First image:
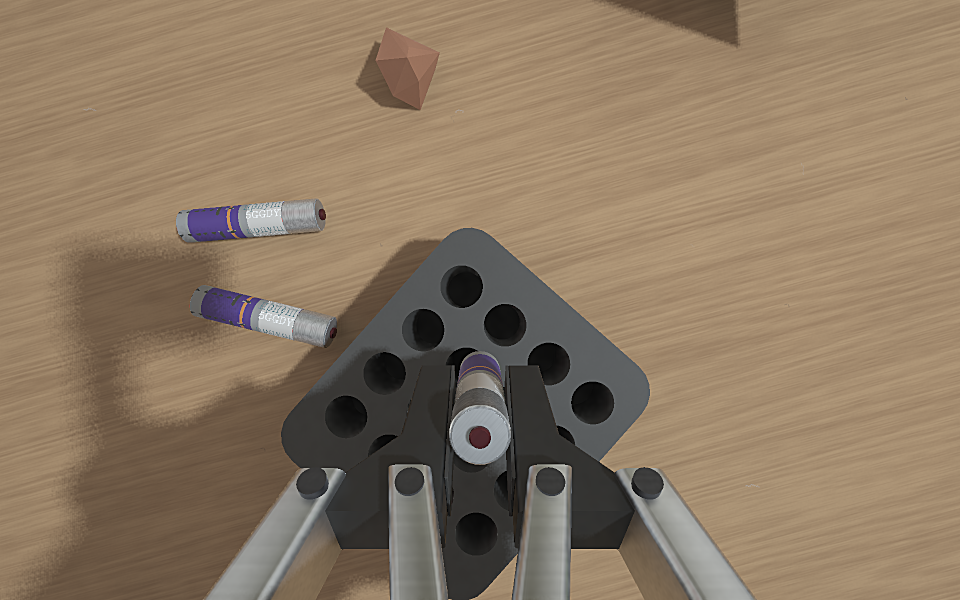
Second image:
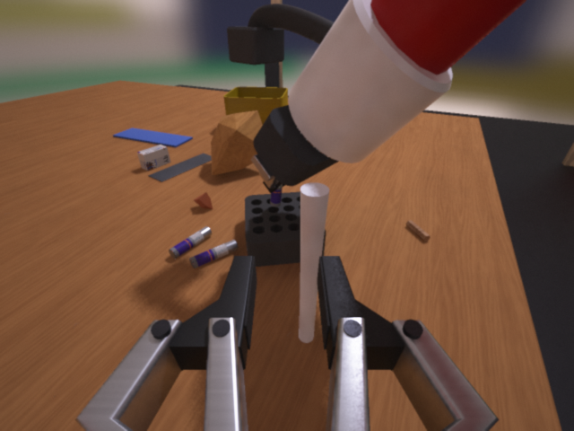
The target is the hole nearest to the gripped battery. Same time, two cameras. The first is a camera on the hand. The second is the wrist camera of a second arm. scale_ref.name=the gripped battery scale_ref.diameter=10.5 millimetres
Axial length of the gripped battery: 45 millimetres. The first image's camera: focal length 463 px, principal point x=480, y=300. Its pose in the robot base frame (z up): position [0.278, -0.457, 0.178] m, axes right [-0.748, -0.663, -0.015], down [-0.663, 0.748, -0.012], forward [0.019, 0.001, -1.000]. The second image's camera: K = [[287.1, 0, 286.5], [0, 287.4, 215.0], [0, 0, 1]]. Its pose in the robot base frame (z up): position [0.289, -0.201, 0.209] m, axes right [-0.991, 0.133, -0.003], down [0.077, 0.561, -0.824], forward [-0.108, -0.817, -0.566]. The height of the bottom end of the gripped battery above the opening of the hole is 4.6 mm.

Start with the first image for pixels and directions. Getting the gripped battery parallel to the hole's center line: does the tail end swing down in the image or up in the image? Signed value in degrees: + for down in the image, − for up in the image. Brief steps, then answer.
Tip at x=480, y=370
30 mm back along its center line: x=480, y=408
If it were straight, that would be at x=477, y=391
The difference has a component of 16.7 px down in the image
At about 5.06 px/mm, that's 16.7 / 5.06 = 3.3 mm
Its tail end leans asin(3.3 / 30) = 6° that way, so its tip points up in the image
=> -6

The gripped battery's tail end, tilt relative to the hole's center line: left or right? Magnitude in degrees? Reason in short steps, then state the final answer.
Tip at x=480, y=370
30 mm back along its center line: x=480, y=408
If it were straight, that would be at x=477, y=391
The difference has a component of 2.3 px right
At about 5.05 px/mm, that's 2.3 / 5.05 = 0.5 mm
Its tail end leans asin(0.5 / 30) = 1° that way, so its tip points left
=> 1 degree right

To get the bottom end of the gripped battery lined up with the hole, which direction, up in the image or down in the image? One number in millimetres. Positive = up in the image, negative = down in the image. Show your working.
Tip at x=480, y=370, hole at x=466, y=368
Gap along the axis ≈ 4.6 mm
Pushed straight in, it lands at x=480, y=368
Its miss has a component of 0.7 px up in the image
Scale that way ≈ 3.67 px/mm
Offset = 0.7 / 3.67 = 0.2 mm
=> -0.2

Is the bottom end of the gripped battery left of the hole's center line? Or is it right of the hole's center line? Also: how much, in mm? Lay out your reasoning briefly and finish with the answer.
Tip at x=480, y=370, hole at x=466, y=368
Gap along the axis ≈ 4.6 mm
Pushed straight in, it lands at x=480, y=368
Its miss has a component of 13.8 px right
Scale that way ≈ 3.67 px/mm
Offset = 13.8 / 3.67 = 3.8 mm
=> 3.8 mm right
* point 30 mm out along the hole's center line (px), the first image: x=460, y=388
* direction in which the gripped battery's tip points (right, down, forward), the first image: [0.00, -0.10, 1.00]
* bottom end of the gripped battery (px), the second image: x=275, y=204
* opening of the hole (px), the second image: x=273, y=209
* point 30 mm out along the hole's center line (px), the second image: x=272, y=182
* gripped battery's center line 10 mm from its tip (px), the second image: x=276, y=195
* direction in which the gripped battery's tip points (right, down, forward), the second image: [-0.09, 0.79, 0.61]
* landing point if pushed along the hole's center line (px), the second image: x=275, y=207

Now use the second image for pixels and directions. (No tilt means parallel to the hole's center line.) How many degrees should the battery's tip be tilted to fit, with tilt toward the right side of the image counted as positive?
5°

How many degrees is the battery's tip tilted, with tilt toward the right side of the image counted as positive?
-5°

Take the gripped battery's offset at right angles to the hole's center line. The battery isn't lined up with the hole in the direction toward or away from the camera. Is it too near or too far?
Too far

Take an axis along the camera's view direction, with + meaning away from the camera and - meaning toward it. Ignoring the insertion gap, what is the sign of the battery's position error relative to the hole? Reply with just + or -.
+

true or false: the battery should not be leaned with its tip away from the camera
true

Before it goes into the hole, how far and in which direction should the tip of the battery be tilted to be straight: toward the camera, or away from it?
4° toward the camera
